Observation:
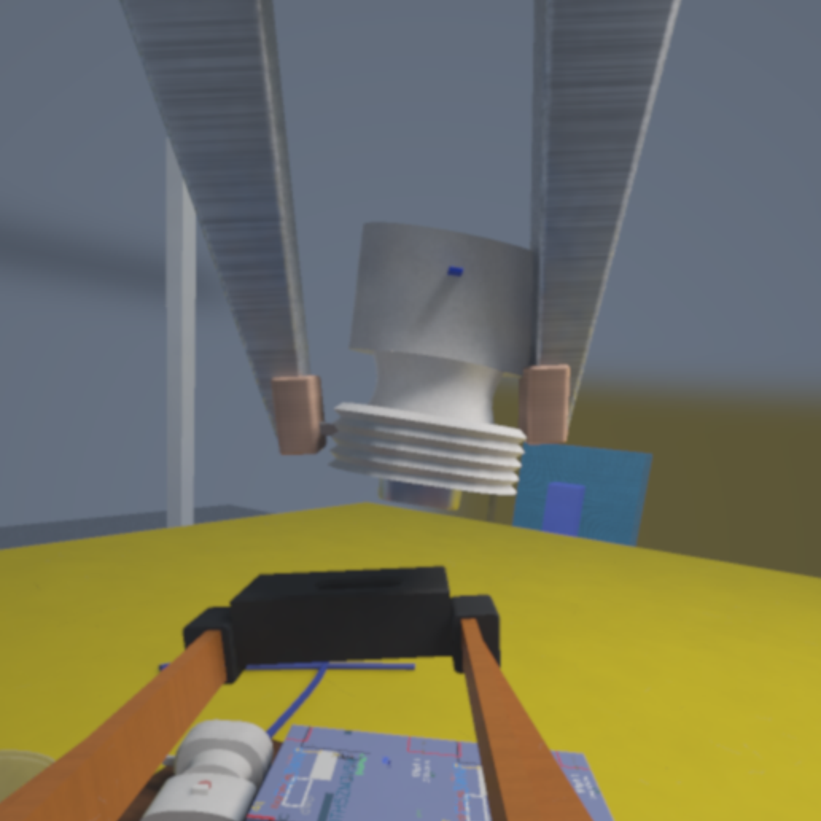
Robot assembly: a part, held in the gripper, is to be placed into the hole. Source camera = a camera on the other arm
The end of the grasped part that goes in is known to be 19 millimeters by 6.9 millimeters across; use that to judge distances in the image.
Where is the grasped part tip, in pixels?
(418, 503)
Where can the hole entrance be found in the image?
(359, 582)
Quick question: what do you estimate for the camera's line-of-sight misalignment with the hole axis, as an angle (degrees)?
75°
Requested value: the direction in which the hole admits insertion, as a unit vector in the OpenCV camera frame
[0.04, 0.97, 0.22]
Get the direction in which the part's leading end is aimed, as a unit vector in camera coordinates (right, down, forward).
[-0.15, 0.97, 0.21]
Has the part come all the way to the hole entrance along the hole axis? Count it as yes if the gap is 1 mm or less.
no
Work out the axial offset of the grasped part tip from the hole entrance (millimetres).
18.0 mm
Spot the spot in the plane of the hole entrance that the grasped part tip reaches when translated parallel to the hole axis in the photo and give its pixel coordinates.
(421, 579)
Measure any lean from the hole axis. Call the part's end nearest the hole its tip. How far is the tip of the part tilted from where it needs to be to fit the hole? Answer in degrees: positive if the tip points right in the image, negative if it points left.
-11°
